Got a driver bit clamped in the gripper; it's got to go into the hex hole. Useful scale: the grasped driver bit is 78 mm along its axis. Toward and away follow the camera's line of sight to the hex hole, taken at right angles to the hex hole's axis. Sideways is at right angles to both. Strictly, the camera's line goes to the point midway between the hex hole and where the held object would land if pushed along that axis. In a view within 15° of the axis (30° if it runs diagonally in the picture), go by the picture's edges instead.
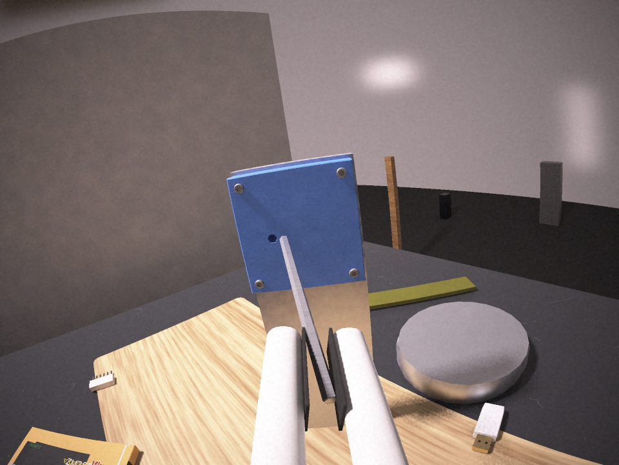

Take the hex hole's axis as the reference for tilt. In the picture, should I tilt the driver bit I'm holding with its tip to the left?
No
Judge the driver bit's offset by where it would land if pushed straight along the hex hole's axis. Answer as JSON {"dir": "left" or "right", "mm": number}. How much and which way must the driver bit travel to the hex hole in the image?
{"dir": "left", "mm": 4.8}
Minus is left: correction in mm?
-4.8 mm
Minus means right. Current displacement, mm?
-4.8 mm
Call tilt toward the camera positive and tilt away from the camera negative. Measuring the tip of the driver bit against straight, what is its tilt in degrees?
+6°
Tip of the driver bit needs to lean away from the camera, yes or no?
Yes
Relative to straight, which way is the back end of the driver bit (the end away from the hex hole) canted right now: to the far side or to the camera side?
Far side
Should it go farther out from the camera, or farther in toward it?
Farther out from the camera, 7.1 mm.
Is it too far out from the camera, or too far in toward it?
Too far in toward the camera, 7.1 mm.
